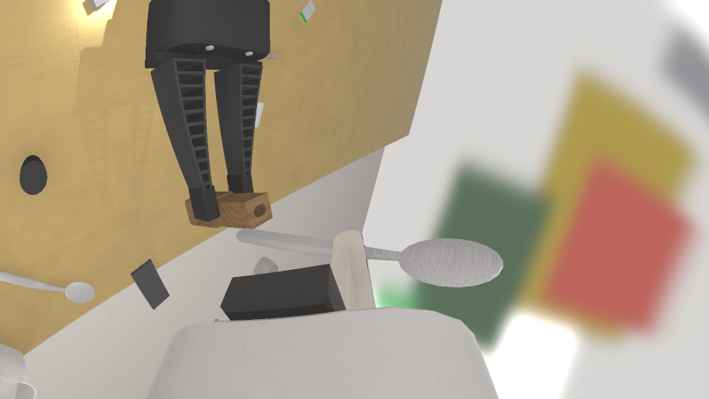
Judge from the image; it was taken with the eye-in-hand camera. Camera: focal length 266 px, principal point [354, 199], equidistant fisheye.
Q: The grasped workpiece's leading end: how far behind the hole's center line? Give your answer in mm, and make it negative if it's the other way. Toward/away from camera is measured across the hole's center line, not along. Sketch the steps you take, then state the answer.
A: Leading end at [239, 234], hole at [260, 210]
Gap along the axis ≈ 2.1 mm
Pushed straight in, it lands at [236, 233]
Its miss has a component of 21.8 px toward the viewer
Scale that way ≈ 1.15 px/mm
Offset = 21.8 / 1.15 = 19.0 mm
Answer: -19.0

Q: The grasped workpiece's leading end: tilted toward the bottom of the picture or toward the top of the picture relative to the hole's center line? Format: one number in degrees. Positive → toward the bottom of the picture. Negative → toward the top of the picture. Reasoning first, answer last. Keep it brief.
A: Leading end at [239, 234]
50 mm back along its center line: [311, 245]
If it were straight, that would be at [312, 241]
The difference has a component of 3.9 px toward the bottom of the picture
At about 2.14 px/mm, that's 3.9 / 2.14 = 1.8 mm
Its rear end leans asin(1.8 / 50) = 2° that way, so its leading end points toward the top of the picture
Answer: -2

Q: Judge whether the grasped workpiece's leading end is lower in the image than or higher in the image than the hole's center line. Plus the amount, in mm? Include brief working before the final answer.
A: Leading end at [239, 234], hole at [260, 210]
Gap along the axis ≈ 2.1 mm
Pushed straight in, it lands at [236, 233]
Its miss has a component of 24.9 px toward the bottom of the picture
Scale that way ≈ 1.66 px/mm
Offset = 24.9 / 1.66 = 15.0 mm
Answer: lower, 15.0 mm
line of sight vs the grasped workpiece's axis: 43°
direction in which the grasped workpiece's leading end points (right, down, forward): [-0.92, -0.04, 0.40]
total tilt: 2°
